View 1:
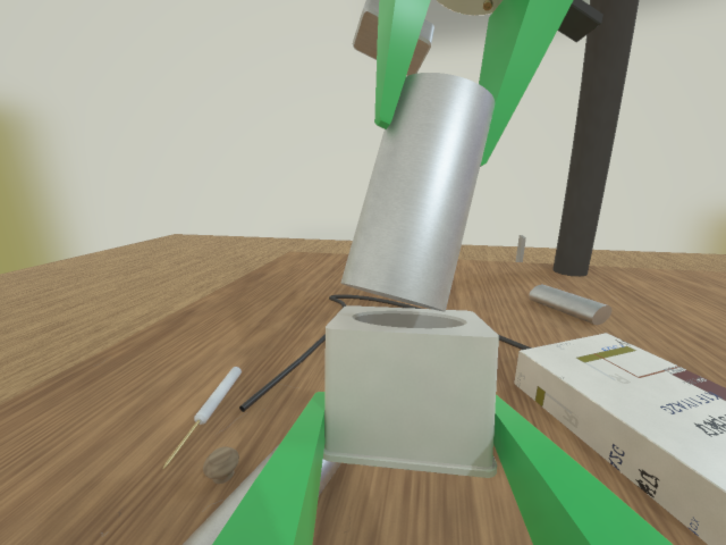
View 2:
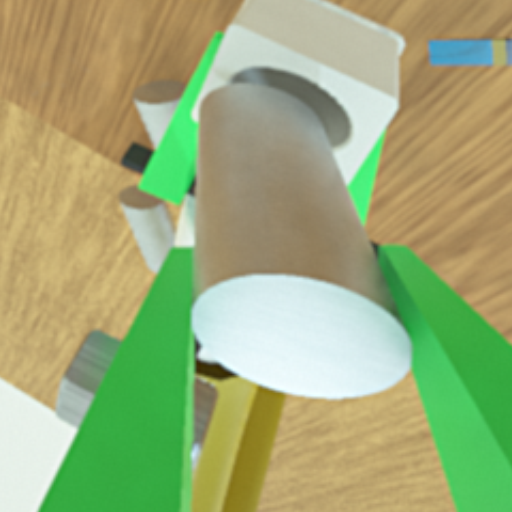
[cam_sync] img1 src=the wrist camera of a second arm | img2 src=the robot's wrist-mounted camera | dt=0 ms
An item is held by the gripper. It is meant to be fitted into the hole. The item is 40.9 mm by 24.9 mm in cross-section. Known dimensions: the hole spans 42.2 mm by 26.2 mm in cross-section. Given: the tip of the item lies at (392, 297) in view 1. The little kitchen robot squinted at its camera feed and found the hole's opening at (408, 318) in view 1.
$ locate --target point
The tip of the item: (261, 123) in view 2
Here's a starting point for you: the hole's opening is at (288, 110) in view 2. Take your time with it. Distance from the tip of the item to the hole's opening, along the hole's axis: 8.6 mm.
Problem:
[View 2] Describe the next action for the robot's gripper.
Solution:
Swing the item's back end 14° to the left and 12° away from the viewer, pivoting on its leading end. Turn it 2° clockwise, as seen from its back end. Move the item 6.6 mm to the right and 2.3 mm toward the viewer. Then push it straight in.
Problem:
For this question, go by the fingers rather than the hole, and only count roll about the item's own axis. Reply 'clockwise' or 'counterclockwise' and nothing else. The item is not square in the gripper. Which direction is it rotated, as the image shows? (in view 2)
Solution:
clockwise
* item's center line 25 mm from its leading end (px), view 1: (408, 235)
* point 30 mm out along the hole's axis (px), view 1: (410, 241)
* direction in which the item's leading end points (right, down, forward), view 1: [-0.27, 0.96, -0.12]
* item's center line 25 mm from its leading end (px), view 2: (269, 163)
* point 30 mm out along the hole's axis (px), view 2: (269, 166)
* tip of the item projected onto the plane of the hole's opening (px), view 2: (266, 109)
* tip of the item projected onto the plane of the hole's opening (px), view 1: (391, 319)
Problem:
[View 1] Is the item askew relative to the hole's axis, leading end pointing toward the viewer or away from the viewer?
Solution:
toward
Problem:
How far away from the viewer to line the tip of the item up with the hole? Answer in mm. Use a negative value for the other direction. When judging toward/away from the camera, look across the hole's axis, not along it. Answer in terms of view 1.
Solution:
3.0
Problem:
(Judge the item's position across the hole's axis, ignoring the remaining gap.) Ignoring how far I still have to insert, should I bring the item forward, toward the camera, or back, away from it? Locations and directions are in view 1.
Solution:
I should bring it back.
